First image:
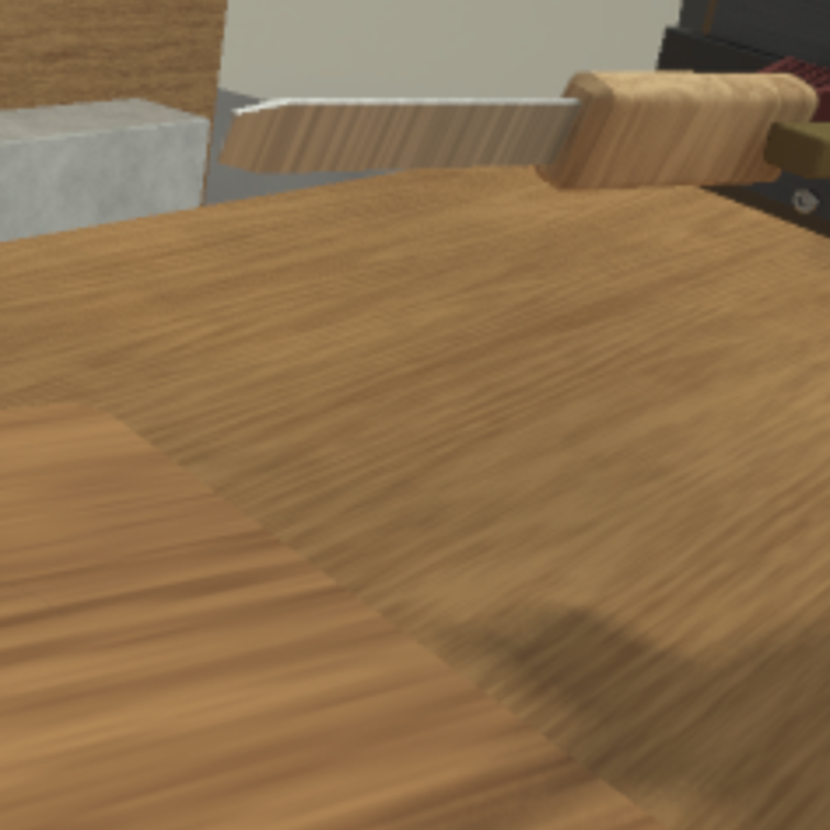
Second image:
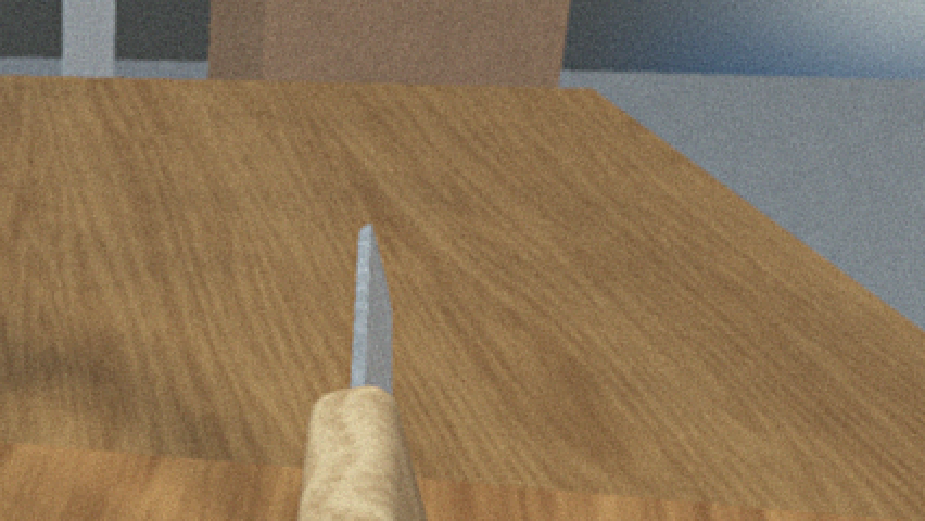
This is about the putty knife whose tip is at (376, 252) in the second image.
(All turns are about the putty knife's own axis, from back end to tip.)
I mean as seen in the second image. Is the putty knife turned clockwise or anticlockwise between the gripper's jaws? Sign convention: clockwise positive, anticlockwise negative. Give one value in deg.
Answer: -14
